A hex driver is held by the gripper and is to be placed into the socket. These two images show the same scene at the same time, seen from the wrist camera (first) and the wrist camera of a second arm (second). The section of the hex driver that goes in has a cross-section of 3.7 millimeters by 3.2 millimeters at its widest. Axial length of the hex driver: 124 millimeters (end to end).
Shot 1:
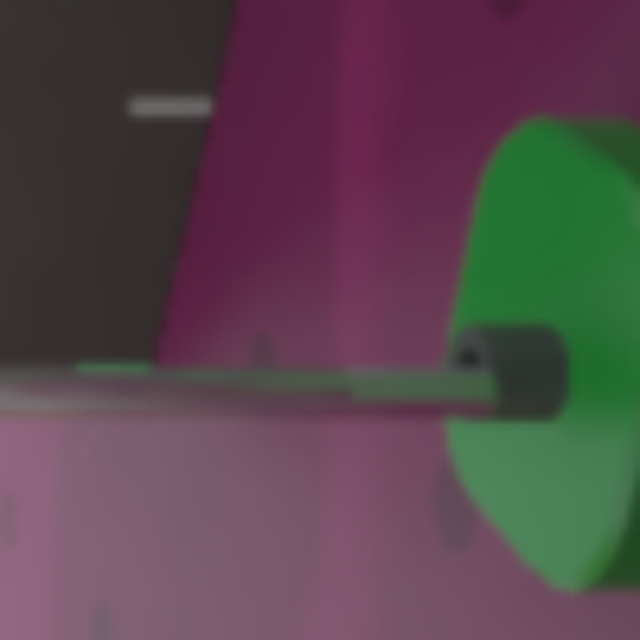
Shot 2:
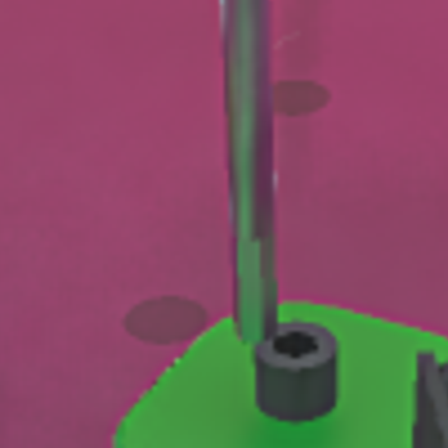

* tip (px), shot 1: (488, 393)
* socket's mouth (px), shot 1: (469, 373)
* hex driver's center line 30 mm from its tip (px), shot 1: (48, 393)
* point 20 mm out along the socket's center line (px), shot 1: (180, 371)
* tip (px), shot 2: (256, 333)
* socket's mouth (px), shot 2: (295, 344)
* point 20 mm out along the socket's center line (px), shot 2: (291, 127)
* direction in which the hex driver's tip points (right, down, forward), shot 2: [0.06, 0.79, 0.61]
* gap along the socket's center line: 0.2 mm
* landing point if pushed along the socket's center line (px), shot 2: (256, 335)
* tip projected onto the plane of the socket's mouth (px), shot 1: (490, 393)
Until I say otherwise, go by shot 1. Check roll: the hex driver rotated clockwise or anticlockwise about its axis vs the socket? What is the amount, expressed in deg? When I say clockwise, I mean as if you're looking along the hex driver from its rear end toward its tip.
Can't tell exactly from this view: probably between 9° anticlockwise and 38° anticlockwise. I'd look again from closer, or from another side.
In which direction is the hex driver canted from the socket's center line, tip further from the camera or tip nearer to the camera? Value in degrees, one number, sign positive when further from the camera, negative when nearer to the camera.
0
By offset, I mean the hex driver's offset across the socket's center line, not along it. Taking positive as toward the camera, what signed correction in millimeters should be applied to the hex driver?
-3.2 mm
